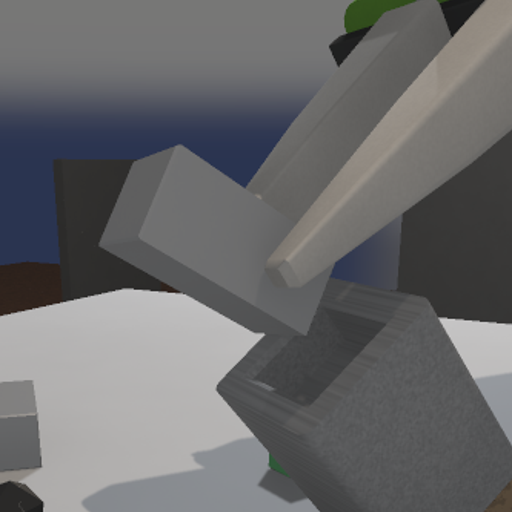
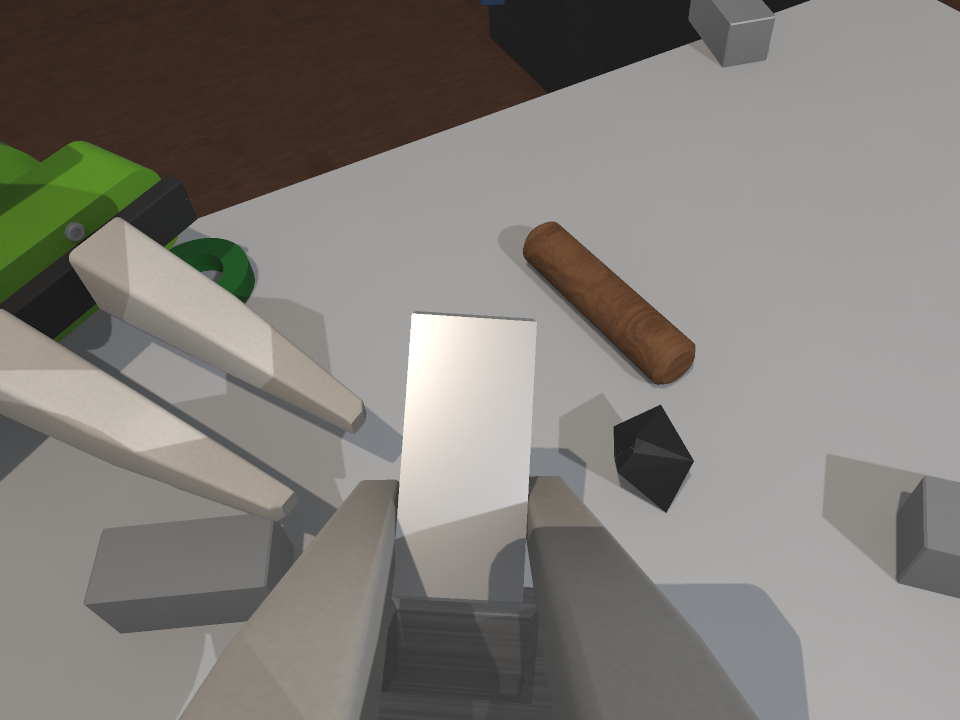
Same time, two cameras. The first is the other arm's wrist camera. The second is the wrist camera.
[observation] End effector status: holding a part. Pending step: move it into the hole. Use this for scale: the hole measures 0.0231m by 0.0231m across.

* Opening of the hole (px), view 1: (314, 347)
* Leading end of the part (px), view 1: (296, 295)
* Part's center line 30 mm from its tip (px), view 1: (180, 223)
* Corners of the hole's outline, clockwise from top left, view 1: (318, 301), (385, 318), (308, 400), (249, 373)
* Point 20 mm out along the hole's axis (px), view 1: (263, 277)
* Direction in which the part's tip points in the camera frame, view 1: [0.77, 0.35, 0.53]
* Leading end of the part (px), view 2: (456, 591)
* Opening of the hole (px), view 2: (452, 643)
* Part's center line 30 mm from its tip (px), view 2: (468, 388)
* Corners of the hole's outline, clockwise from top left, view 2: (396, 600), (531, 609), (521, 696), (359, 683)
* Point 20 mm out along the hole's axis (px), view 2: (451, 523)
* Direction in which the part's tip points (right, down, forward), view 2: [-0.06, 0.99, -0.13]
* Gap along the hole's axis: 11 mm
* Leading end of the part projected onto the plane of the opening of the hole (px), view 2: (456, 658)
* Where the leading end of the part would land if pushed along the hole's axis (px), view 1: (322, 333)
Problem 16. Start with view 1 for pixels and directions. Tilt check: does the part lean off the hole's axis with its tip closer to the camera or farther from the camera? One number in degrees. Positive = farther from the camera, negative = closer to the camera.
+7
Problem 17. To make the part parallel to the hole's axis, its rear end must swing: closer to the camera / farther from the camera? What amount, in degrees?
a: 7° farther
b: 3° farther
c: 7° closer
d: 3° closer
a
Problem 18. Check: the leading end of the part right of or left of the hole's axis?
Right
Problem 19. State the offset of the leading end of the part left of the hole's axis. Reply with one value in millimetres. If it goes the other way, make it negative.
-3
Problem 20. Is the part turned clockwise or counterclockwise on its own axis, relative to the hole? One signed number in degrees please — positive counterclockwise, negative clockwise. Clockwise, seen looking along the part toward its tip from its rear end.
+9
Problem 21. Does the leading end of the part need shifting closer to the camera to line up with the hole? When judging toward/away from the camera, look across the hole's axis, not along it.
Yes
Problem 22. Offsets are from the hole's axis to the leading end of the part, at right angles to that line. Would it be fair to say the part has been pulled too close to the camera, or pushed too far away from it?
pushed
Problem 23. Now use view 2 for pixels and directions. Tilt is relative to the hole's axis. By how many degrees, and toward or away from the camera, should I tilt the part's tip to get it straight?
20 degrees, away from the camera.
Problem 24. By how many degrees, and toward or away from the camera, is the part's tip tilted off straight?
20 degrees, toward the camera.
